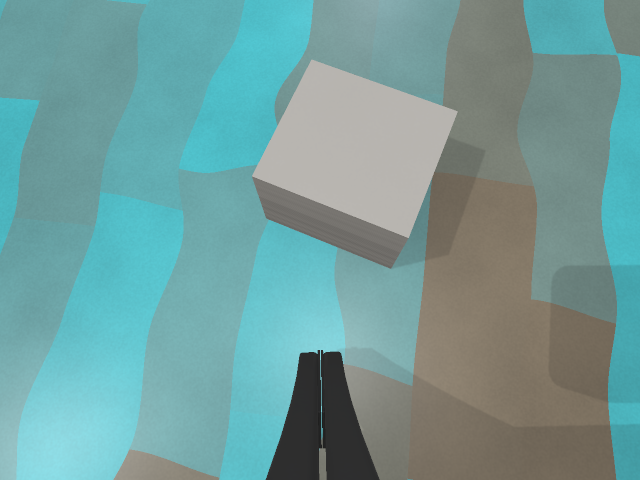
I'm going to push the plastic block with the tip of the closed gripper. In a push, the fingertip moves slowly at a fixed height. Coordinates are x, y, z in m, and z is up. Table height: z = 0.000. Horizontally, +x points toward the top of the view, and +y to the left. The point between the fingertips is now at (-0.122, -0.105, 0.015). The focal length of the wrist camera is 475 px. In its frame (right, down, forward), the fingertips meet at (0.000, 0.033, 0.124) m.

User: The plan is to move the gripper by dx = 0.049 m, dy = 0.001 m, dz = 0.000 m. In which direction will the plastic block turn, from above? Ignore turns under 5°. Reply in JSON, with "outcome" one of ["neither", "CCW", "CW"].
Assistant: {"outcome": "CW"}

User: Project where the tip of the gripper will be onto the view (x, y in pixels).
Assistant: (315, 190)

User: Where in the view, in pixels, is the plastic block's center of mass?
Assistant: (353, 169)

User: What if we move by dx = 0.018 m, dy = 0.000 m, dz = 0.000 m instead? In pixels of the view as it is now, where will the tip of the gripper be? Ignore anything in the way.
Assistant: (322, 296)

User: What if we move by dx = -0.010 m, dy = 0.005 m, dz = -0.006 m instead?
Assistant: (301, 404)

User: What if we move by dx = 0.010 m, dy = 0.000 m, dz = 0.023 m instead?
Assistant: (320, 313)

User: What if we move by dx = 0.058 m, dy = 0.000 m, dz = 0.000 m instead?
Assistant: (320, 164)
